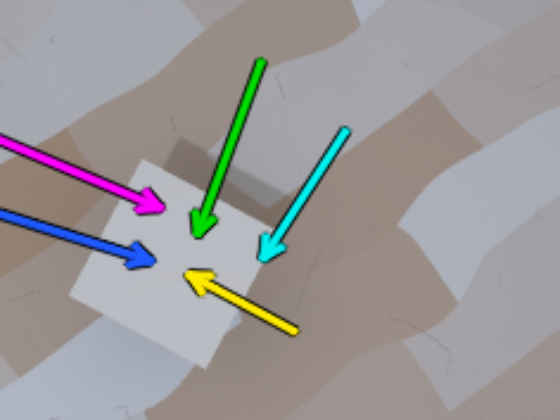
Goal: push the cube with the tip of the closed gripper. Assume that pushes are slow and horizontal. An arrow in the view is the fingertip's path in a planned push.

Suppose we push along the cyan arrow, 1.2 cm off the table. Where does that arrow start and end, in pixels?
From (345, 130) to (263, 257)

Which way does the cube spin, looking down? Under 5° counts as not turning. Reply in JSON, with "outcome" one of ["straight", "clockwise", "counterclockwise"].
{"outcome": "clockwise"}
